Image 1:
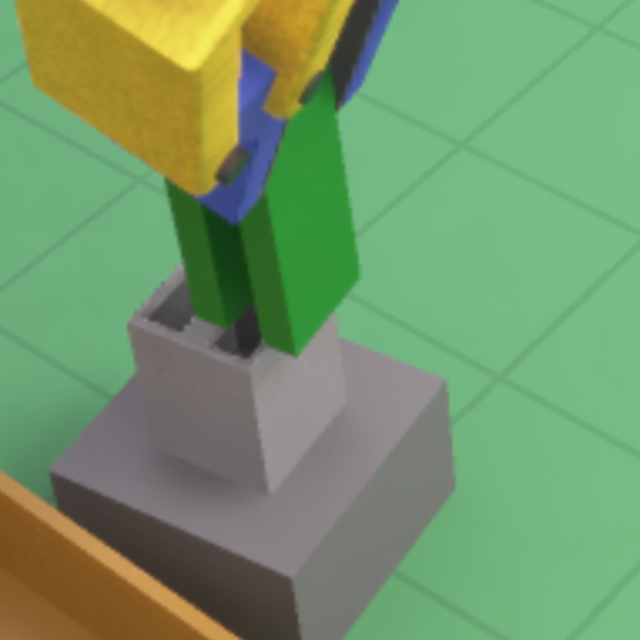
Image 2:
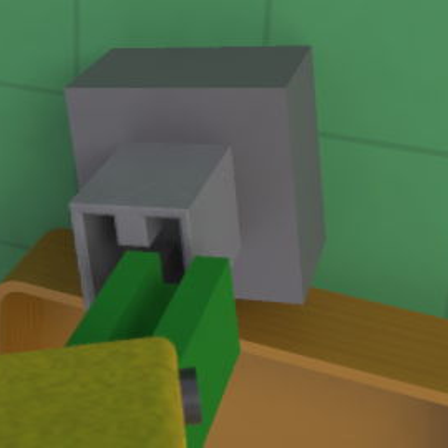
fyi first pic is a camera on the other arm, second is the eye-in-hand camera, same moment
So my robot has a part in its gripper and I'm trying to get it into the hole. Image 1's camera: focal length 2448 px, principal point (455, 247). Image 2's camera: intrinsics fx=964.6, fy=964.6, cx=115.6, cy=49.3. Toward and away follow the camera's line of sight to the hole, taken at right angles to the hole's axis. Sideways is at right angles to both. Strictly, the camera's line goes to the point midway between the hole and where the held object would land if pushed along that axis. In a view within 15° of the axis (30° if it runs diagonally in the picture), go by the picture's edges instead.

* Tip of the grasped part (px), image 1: (279, 300)
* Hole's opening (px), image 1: (229, 297)
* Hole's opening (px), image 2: (134, 264)
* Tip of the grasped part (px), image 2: (184, 298)
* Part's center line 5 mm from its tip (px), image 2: (174, 317)
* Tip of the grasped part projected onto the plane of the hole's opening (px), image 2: (195, 279)
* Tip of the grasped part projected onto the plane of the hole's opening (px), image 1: (283, 329)

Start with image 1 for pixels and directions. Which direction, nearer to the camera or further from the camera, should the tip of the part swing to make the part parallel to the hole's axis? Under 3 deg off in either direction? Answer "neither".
neither

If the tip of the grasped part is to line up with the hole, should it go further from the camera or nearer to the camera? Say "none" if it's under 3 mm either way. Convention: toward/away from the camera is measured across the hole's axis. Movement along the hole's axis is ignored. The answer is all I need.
Further

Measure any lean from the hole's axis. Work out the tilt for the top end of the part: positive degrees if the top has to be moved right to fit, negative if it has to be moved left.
+2°

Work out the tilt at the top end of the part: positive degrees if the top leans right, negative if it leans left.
-2°

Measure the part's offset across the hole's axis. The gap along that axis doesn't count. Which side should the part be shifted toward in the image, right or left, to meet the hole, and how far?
Left, 6.6 mm

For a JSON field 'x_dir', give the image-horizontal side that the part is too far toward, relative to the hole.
right
